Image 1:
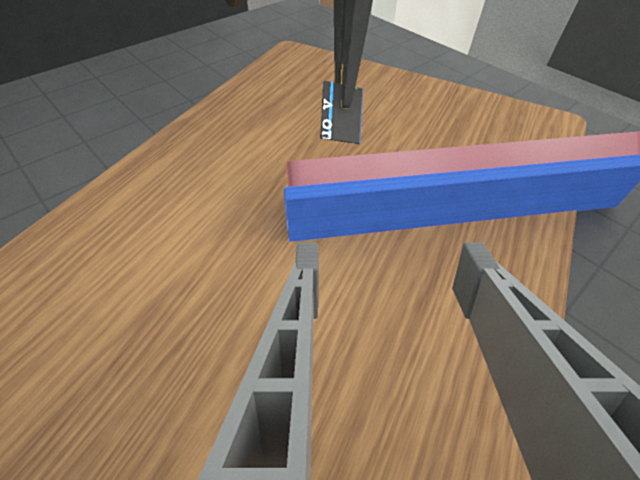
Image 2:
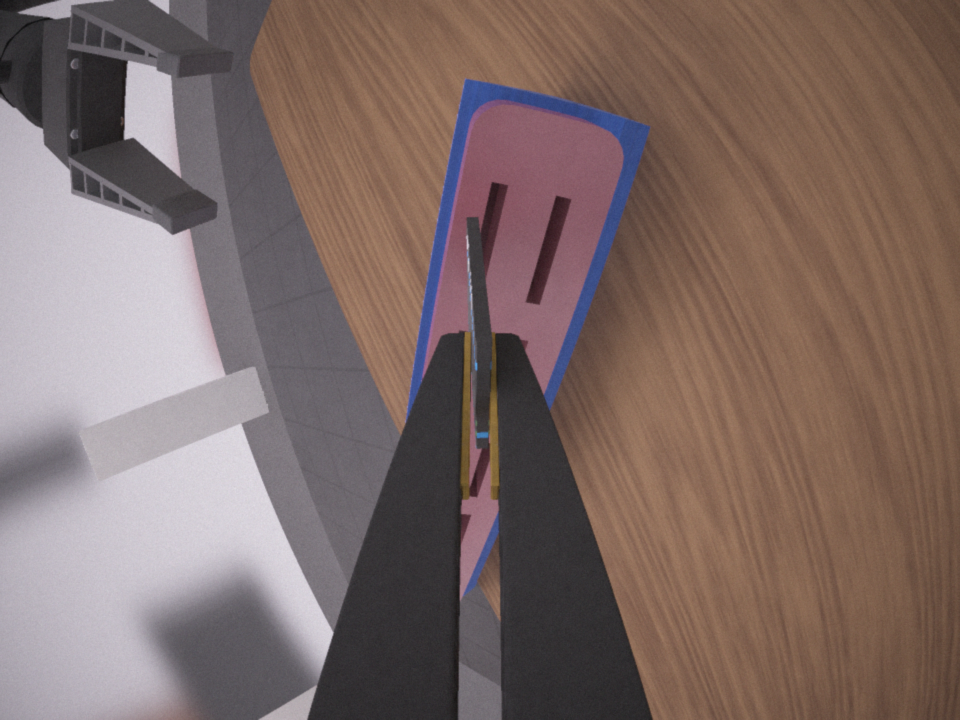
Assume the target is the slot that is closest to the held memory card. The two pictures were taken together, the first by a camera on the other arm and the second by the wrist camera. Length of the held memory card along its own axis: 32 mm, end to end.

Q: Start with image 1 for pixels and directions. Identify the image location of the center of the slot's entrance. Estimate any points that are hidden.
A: (335, 158)

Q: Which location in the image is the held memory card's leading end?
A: (340, 141)

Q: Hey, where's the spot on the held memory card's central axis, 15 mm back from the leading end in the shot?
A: (341, 114)

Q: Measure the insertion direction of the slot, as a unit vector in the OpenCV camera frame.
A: [0.10, 0.99, 0.09]

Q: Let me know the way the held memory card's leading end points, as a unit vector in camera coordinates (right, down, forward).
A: [-0.05, 1.00, 0.02]

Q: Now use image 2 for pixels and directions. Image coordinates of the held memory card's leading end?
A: (472, 271)

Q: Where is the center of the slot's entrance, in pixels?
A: (486, 241)

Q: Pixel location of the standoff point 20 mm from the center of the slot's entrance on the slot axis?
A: (492, 284)

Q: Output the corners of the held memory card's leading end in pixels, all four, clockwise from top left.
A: (466, 216), (478, 216), (478, 318), (467, 319)

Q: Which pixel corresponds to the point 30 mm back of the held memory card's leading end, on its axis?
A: (482, 391)

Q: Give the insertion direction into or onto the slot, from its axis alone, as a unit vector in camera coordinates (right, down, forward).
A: [-0.04, -0.59, 0.81]

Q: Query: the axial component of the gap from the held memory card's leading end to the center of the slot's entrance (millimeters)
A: 9.3 mm

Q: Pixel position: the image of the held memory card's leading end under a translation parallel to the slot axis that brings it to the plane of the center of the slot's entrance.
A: (471, 252)

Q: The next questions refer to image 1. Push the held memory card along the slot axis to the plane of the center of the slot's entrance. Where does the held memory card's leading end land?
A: (342, 157)

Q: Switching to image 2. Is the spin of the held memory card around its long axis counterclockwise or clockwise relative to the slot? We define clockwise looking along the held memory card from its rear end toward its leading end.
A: Counterclockwise

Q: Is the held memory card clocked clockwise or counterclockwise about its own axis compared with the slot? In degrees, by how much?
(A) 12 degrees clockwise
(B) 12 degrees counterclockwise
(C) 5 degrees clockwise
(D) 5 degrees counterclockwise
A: B

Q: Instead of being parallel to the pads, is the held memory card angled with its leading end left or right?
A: Left

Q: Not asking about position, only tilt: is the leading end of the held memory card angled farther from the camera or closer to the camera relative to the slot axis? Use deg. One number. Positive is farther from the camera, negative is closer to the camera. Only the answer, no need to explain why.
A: -10

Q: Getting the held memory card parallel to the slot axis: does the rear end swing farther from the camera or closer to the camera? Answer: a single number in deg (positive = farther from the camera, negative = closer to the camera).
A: -10

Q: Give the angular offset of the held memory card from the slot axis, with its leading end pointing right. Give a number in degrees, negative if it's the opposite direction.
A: 0

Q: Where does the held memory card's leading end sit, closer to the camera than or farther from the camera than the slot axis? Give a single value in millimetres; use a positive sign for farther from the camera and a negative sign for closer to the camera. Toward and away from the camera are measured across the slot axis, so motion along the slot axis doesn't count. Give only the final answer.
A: 2.3

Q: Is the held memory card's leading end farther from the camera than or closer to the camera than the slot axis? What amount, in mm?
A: Farther, 2.3 mm

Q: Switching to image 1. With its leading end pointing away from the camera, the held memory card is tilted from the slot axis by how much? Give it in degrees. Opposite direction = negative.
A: -5

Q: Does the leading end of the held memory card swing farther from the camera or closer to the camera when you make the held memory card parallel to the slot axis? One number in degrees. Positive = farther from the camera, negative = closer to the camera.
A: 5
